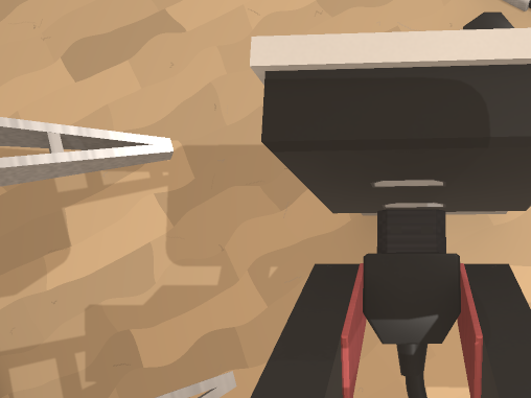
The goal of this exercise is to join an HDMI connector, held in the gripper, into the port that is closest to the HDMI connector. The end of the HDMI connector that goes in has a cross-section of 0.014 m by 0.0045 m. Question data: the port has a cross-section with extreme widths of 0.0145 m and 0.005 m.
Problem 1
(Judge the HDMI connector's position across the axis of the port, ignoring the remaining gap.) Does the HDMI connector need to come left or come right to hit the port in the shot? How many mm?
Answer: Left, 0.7 mm
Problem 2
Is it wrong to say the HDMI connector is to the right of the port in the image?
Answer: No
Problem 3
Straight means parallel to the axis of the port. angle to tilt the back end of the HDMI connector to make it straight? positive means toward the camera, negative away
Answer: +2°
